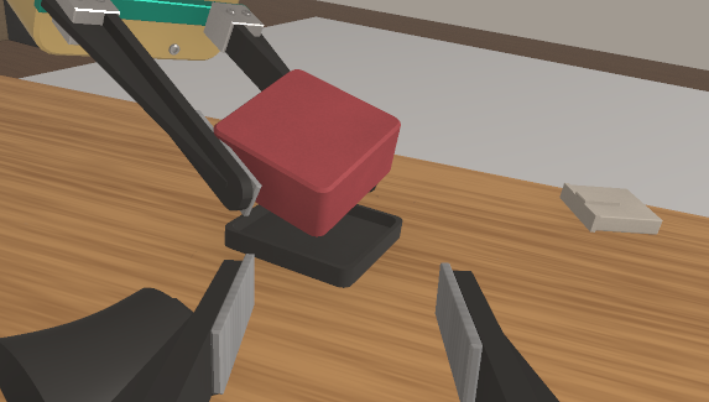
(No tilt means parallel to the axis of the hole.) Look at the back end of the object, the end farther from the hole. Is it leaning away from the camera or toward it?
Toward it

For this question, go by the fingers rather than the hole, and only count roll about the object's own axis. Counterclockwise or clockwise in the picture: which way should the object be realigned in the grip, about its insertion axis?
clockwise

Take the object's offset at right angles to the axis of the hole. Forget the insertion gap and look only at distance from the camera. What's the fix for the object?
Move it away from the camera.

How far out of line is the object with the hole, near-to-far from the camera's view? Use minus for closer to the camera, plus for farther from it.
-1.9 mm

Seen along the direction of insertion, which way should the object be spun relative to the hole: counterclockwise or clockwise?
It should be spun counterclockwise.

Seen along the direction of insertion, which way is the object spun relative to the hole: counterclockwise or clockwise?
It's spun clockwise.

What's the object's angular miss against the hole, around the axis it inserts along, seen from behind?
6 degrees clockwise

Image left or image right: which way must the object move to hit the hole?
Image right
